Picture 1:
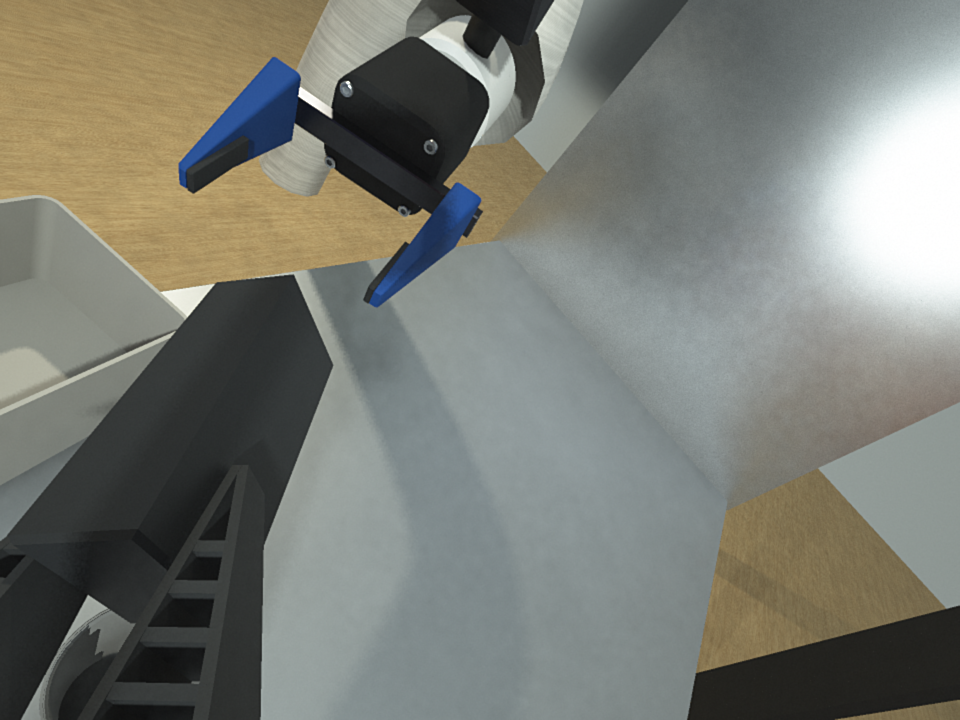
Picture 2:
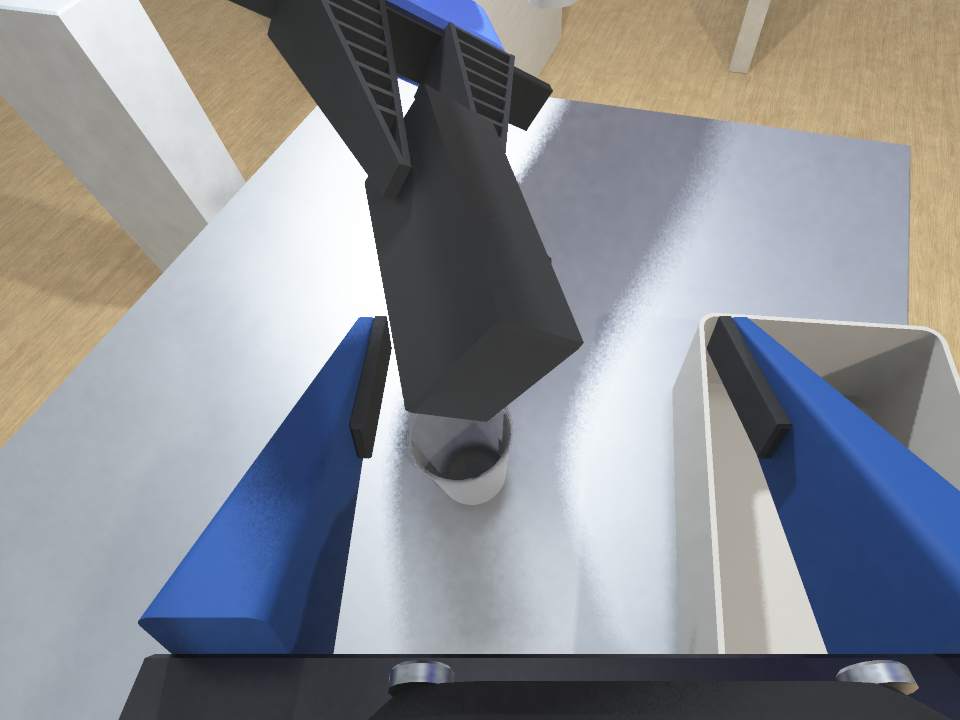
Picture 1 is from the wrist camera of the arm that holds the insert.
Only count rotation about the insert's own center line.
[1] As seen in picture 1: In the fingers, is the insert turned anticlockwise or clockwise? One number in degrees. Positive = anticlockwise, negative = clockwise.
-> +6
